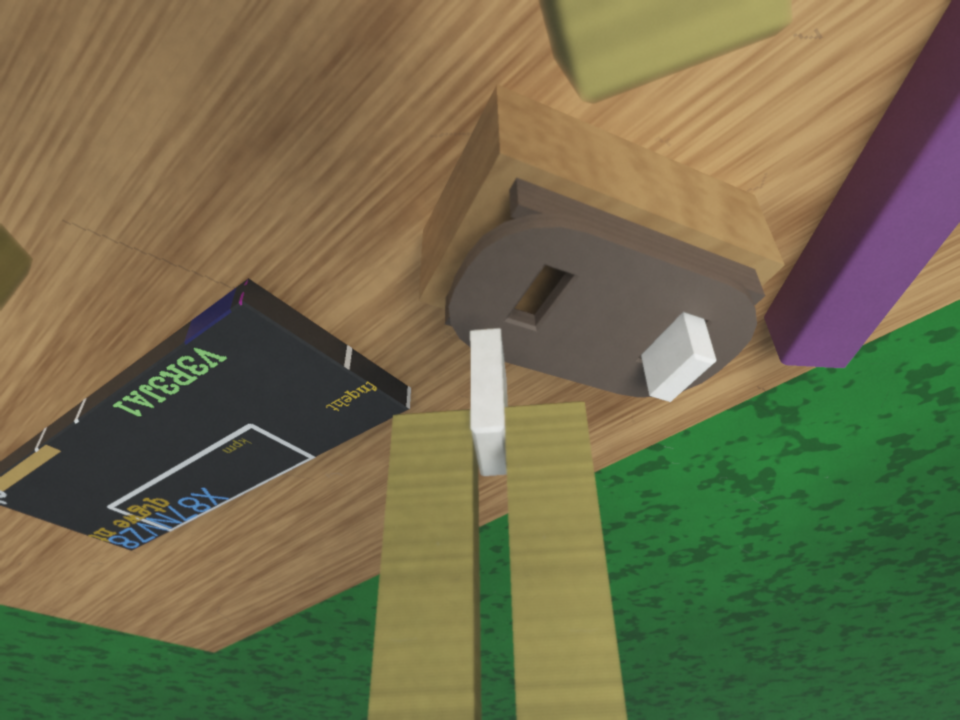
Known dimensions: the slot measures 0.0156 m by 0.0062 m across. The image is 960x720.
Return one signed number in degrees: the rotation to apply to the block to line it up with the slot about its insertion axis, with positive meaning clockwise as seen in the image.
31
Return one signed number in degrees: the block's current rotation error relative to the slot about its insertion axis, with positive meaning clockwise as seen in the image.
-31
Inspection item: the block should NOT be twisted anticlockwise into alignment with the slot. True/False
True
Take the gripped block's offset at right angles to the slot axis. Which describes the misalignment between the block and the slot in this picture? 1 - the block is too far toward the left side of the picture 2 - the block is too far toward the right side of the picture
1
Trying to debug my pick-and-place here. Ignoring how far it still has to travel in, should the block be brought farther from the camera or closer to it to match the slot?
Closer
